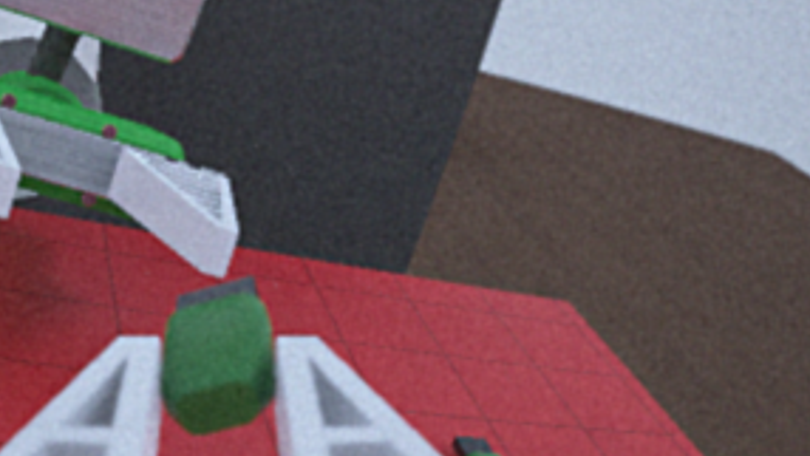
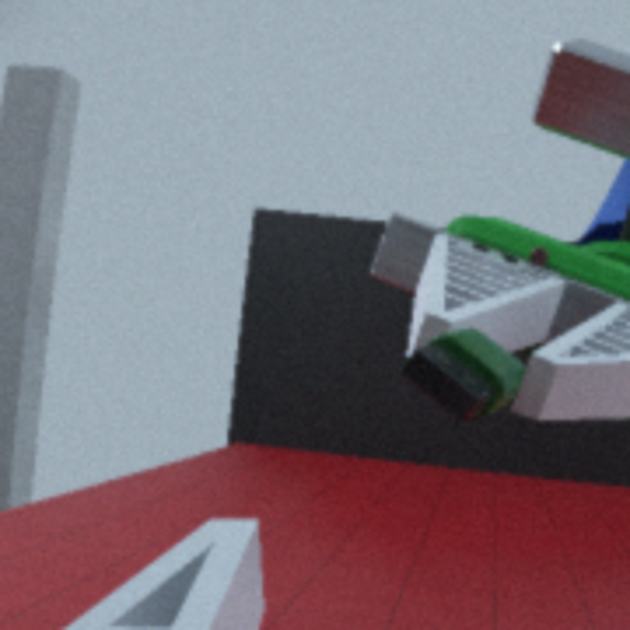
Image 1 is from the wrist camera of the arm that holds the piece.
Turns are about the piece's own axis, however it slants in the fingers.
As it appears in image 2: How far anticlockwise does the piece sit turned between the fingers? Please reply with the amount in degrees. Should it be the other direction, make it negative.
-16
